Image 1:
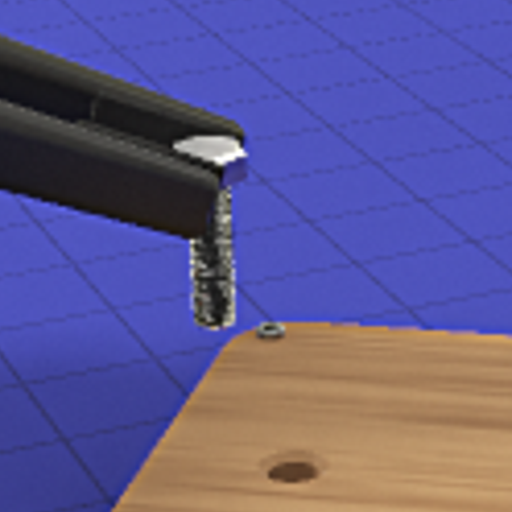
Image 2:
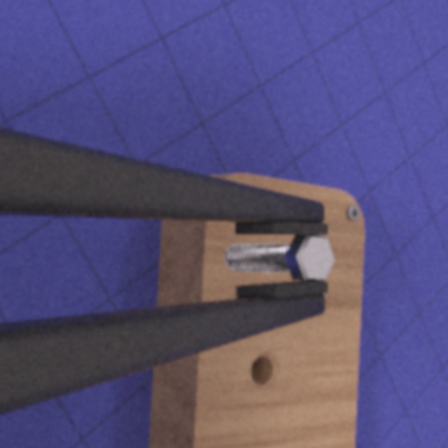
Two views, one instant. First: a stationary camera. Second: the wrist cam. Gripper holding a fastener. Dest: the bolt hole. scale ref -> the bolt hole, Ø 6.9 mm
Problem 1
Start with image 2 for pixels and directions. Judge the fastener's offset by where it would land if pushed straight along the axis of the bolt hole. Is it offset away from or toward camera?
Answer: Toward

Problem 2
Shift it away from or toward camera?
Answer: Away
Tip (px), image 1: [215, 321]
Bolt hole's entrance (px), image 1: [293, 466]
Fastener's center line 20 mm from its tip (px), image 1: [208, 181]
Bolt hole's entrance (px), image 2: [265, 370]
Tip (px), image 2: [234, 257]
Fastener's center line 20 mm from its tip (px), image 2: [301, 258]
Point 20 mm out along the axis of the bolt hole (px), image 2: [326, 377]
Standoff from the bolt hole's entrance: 0.80 cm
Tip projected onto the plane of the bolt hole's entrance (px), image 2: [210, 257]
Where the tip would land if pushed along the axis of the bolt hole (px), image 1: [218, 374]
